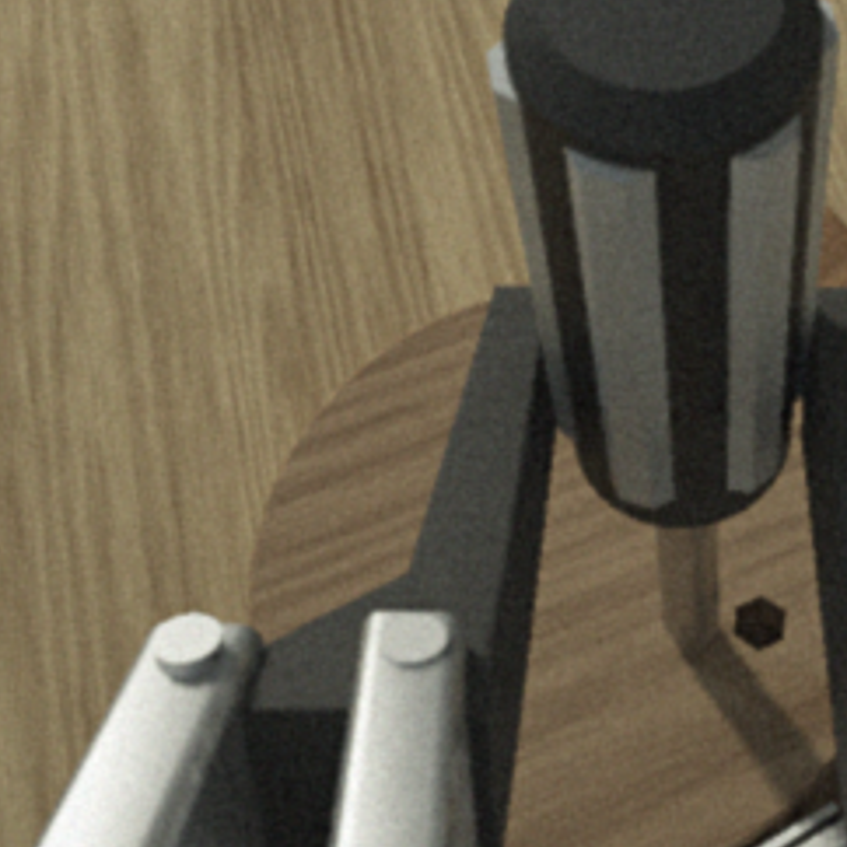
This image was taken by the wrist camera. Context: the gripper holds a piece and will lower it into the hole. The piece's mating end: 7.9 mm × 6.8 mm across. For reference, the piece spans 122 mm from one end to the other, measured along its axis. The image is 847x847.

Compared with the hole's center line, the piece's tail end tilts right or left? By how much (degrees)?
left, 1°
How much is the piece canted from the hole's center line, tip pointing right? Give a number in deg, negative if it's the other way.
1
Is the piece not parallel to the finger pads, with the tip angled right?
yes
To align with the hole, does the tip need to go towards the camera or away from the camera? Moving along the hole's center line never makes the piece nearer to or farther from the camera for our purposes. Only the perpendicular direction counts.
away
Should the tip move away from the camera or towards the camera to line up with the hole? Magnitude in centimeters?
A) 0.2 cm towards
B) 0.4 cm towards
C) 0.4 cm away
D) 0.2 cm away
D
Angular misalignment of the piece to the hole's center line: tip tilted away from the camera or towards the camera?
towards
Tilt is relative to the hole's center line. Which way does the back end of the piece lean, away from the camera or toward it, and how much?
Away from the camera, 2 degrees.
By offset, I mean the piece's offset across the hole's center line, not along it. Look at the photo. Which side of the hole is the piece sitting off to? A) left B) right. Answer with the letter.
A
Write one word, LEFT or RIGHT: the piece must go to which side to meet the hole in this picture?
RIGHT
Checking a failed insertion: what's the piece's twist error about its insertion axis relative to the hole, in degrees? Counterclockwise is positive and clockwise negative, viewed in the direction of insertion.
-21°
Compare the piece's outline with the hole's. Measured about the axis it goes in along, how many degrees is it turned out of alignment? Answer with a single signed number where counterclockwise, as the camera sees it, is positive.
-21 degrees
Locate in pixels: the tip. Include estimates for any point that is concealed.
(691,626)
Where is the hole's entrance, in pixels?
(760,623)
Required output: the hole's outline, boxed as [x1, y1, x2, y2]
[733, 596, 786, 650]
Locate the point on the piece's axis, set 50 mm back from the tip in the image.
(683,460)
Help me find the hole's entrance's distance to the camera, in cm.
21.7 cm
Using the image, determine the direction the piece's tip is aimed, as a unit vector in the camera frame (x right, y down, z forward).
[0.01, 0.52, 0.85]
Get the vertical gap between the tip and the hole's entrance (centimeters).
0.2 cm
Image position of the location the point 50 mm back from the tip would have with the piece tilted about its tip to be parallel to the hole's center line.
(692,472)
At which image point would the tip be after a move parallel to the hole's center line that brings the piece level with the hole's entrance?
(691,630)
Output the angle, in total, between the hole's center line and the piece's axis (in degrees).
2°
